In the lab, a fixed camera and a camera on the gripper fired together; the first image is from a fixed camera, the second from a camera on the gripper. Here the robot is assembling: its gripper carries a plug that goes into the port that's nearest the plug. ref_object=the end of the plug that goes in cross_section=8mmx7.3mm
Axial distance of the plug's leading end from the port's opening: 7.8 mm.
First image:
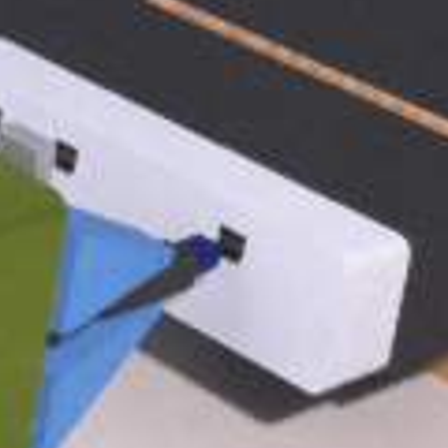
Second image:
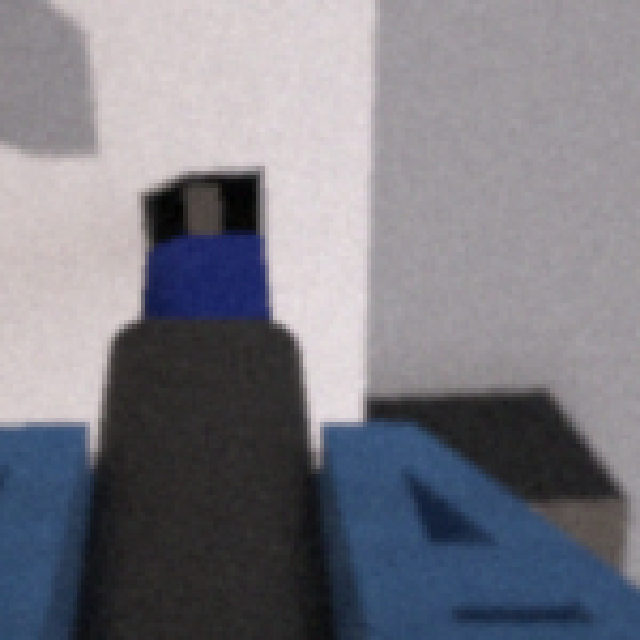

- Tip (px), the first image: (209, 251)
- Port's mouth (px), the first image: (230, 245)
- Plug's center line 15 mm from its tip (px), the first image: (170, 266)
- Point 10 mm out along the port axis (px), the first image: (204, 253)
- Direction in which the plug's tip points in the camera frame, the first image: [0.66, -0.24, 0.71]
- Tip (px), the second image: (204, 287)
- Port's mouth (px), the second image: (204, 232)
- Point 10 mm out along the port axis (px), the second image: (205, 306)
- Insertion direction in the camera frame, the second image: [-0.01, -0.52, 0.86]
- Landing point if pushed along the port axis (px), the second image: (203, 231)
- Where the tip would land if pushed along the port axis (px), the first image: (230, 245)

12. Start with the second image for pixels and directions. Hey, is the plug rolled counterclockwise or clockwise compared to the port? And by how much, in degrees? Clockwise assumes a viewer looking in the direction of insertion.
Clockwise, 3.1 degrees

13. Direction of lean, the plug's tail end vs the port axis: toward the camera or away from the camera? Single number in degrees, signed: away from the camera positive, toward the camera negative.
+2.7

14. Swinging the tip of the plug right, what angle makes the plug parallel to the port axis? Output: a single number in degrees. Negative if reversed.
-0.6

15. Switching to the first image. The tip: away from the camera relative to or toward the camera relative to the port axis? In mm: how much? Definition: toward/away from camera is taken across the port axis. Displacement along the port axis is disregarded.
Away, 0.1 mm
